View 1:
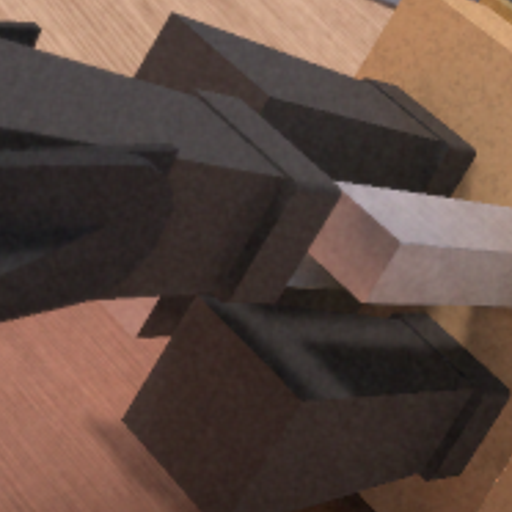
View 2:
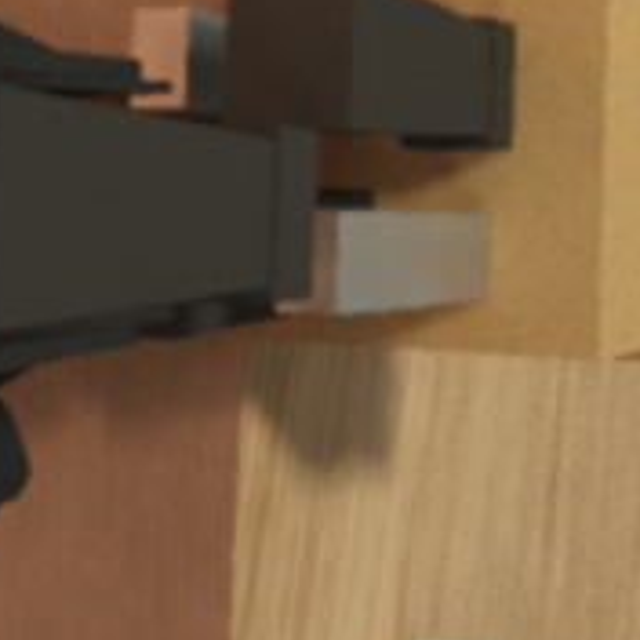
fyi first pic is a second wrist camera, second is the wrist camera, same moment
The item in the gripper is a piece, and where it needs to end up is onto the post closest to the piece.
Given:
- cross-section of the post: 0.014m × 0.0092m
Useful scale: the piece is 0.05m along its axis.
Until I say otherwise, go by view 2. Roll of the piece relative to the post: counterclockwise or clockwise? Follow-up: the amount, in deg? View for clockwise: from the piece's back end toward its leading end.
0.0°

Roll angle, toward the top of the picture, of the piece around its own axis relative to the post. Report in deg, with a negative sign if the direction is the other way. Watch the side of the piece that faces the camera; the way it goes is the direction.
0.0

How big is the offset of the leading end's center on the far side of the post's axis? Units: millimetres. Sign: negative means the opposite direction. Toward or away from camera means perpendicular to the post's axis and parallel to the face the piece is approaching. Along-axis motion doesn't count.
-1

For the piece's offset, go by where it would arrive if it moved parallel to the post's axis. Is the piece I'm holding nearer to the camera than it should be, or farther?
It's nearer than it should be.

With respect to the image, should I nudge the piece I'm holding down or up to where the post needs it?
down

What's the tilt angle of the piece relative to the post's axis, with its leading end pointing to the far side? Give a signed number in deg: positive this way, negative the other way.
0.0
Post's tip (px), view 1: (346, 241)
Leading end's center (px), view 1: (255, 198)
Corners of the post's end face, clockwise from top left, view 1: (330, 179), (401, 242), (363, 304), (294, 239)
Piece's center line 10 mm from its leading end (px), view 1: (194, 191)
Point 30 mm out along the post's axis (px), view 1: (166, 225)
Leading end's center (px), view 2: (260, 213)
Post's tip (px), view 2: (307, 261)
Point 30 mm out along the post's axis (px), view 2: (148, 268)
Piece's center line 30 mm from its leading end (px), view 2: (78, 209)
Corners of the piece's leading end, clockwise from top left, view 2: (209, 128), (320, 128), (313, 301), (202, 295)
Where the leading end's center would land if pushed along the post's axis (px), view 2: (315, 214)
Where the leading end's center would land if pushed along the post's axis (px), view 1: (318, 206)
